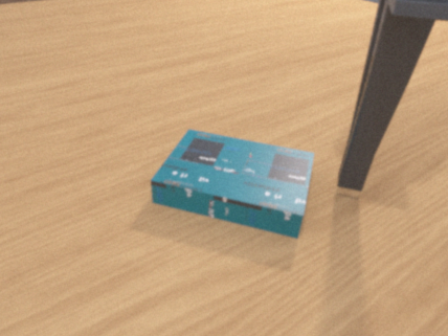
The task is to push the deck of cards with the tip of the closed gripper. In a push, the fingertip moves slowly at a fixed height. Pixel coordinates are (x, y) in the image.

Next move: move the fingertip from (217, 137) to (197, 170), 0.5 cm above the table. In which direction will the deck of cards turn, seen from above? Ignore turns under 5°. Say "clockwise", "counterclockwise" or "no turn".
counterclockwise
